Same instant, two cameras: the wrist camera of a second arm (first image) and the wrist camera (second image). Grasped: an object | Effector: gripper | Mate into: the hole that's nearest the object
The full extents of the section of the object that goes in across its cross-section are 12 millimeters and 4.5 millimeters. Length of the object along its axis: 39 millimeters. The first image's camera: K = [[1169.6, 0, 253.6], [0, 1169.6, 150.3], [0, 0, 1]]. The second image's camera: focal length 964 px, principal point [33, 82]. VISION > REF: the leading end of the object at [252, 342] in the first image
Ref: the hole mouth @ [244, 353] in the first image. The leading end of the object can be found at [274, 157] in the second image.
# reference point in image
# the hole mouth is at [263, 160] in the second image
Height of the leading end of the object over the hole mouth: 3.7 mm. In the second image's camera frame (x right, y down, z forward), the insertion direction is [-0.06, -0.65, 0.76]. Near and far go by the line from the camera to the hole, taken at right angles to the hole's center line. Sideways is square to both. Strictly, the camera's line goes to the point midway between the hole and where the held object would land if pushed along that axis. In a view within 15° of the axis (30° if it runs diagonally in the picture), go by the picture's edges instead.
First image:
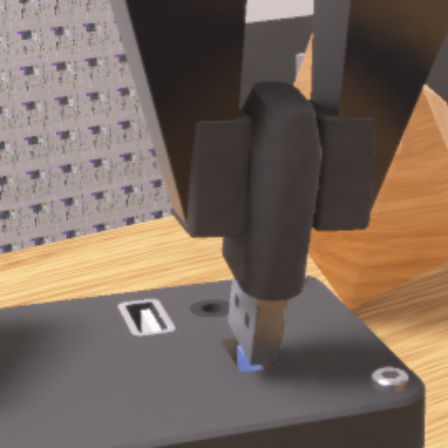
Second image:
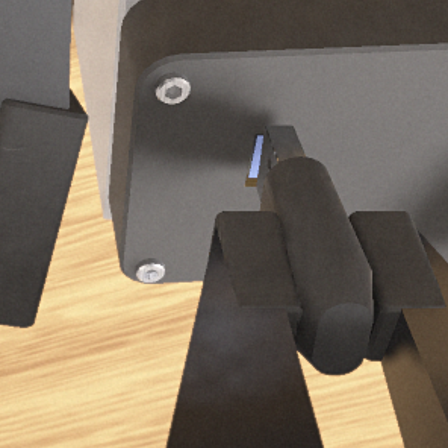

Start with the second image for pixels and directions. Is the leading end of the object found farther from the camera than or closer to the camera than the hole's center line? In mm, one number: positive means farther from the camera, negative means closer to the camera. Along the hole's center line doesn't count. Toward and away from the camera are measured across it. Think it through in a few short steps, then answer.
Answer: The second image: leading end at [274, 157], hole at [263, 160]
The first image: leading end at [252, 342], hole at [244, 353]
Let g be the gap along the axis, d the offset away from the second image's camera, and s the offset to the right in the second image
s ≈ 1.7 mm
In the second image it looks 0.0 mm out along the axis: 0.74 g + 0.67 d = 0.0
In the first image it looks 1.2 mm across the axis (right is positive): -0.62 d - 0.78 s = 1.2
Solving: g = 3.7 mm, d = -4.1 mm
=> -4.1
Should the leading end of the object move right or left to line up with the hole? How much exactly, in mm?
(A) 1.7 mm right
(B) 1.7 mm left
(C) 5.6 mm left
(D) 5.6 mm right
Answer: B
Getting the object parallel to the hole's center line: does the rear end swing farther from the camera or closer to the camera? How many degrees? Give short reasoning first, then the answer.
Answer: If it were straight, the object would be seen about 48° from end-on
It's seen about 37° from end-on
Its rear end leans 48 - 37 = 11° closer to the camera, so its leading end points farther from the camera
=> farther, 11 deg
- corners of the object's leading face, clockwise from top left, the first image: [227, 321], [255, 319], [279, 364], [249, 366]
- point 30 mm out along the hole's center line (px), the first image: [241, 163]
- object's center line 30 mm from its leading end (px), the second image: [323, 289]
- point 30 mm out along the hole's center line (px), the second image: [316, 314]
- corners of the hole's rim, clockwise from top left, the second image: [255, 133], [284, 132], [272, 185], [244, 187]
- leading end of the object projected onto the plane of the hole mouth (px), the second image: [268, 140]
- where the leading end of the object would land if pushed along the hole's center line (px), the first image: [252, 365]
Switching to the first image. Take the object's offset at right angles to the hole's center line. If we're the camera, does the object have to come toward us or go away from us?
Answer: away from us
